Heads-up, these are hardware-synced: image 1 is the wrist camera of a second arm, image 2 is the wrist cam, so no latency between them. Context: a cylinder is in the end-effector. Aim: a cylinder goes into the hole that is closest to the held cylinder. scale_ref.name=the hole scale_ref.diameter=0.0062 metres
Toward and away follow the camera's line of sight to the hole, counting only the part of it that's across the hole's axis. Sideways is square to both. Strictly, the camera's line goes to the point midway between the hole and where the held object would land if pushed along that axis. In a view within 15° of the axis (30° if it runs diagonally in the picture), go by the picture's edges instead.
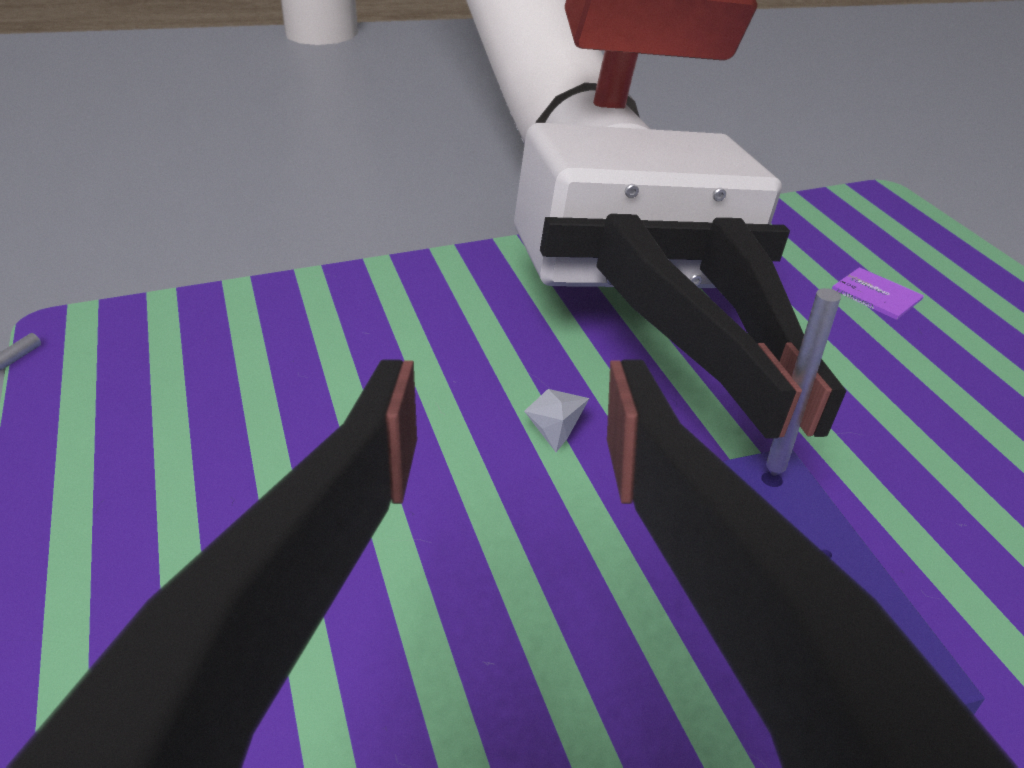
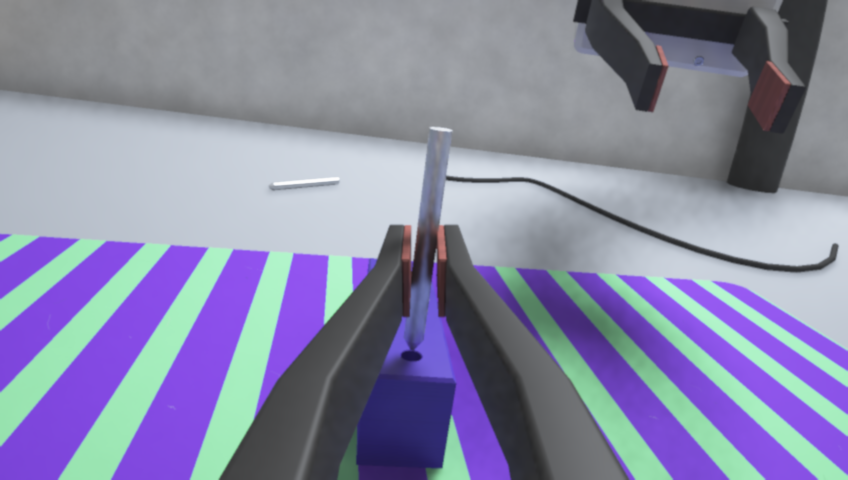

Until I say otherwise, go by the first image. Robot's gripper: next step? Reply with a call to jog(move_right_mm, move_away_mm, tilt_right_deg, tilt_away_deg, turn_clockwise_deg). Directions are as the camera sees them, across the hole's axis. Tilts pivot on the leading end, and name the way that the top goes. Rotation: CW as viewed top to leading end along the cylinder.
jog(0.0, 0.1, 0, 0, 0)
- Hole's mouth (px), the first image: (772, 478)
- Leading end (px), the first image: (773, 474)
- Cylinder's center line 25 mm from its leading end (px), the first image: (793, 410)
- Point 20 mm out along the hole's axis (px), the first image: (787, 429)
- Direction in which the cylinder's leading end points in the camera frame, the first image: [-0.02, 0.77, 0.64]
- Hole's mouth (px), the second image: (411, 355)
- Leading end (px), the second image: (412, 348)
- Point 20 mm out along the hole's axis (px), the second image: (419, 293)
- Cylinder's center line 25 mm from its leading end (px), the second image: (422, 269)
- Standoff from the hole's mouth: 2.1 mm
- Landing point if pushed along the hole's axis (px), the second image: (411, 355)
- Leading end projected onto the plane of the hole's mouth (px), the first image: (772, 479)
